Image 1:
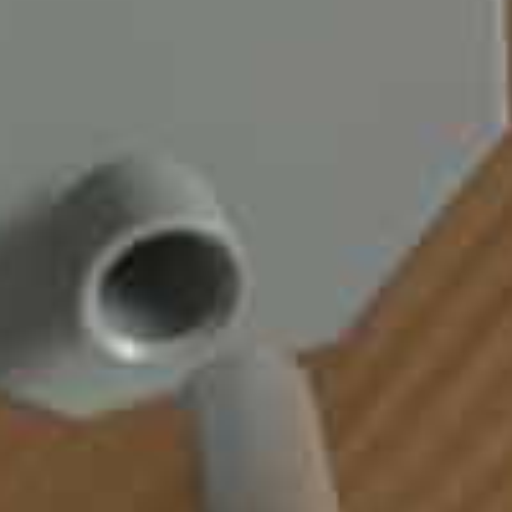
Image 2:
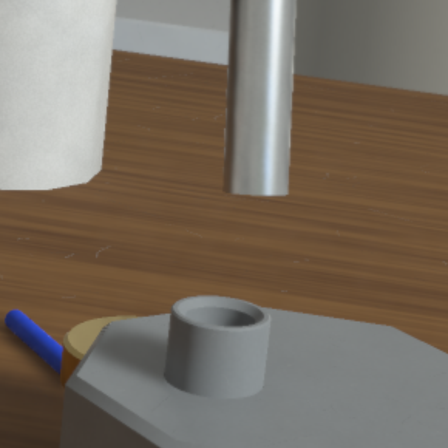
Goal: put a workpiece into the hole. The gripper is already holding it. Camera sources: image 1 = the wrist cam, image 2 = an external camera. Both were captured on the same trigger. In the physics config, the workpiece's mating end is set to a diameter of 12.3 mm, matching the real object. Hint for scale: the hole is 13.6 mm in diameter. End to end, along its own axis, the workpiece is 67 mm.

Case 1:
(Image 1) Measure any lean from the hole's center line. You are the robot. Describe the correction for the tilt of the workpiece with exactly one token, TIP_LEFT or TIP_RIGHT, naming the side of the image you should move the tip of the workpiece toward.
TIP_LEFT
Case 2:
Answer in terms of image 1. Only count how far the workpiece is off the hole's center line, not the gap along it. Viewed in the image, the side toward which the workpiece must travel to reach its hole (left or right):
Left
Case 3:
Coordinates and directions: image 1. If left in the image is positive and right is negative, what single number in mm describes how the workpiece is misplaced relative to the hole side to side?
-2.7 mm
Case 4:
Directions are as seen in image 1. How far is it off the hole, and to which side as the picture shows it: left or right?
2.7 mm to the right
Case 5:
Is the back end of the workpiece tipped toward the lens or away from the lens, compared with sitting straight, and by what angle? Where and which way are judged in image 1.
Toward the lens, 5.9°
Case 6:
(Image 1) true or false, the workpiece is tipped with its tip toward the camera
false
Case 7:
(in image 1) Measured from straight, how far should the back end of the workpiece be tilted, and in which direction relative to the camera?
5.9°, away from the camera
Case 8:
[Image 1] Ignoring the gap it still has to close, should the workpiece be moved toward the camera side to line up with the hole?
No
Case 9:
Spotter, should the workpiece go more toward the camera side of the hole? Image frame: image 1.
No
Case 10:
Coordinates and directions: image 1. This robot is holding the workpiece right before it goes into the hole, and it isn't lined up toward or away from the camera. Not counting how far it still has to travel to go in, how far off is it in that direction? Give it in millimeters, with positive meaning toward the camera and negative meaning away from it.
+2.8 mm
